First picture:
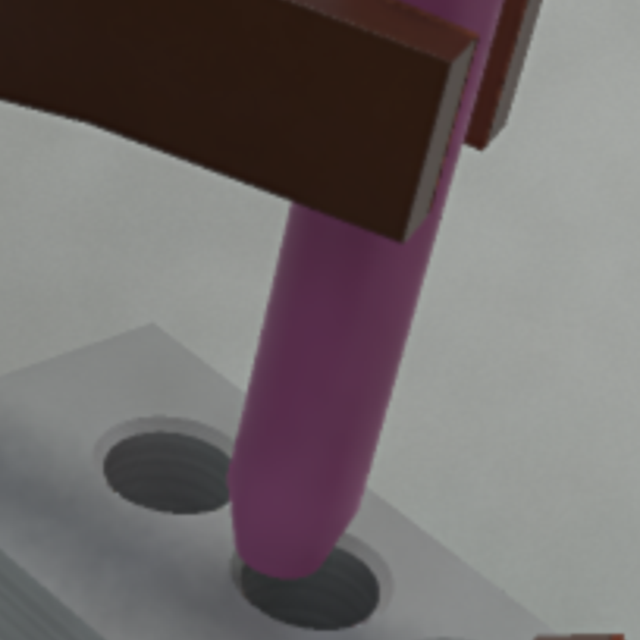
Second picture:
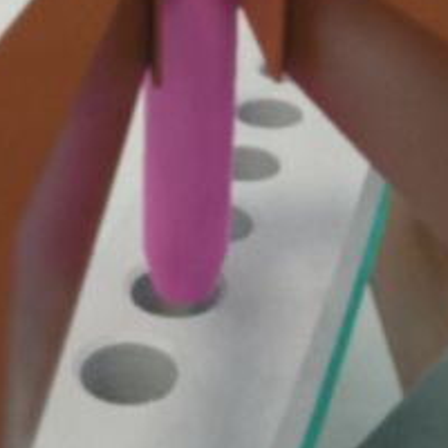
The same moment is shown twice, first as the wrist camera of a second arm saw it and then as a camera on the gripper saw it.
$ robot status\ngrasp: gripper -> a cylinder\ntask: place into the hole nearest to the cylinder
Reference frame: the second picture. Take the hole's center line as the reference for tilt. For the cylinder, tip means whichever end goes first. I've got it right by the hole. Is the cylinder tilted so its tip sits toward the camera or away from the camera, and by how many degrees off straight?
Tip toward the camera, 2°

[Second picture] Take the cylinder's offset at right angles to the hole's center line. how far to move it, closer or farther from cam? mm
farther, 3.2 mm

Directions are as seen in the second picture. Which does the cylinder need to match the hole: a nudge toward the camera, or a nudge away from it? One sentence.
It needs a nudge away from the camera.

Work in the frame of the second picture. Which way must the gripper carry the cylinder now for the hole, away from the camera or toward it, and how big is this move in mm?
Away from the camera, 3.2 mm.

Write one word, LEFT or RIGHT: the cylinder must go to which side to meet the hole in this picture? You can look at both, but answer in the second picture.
LEFT
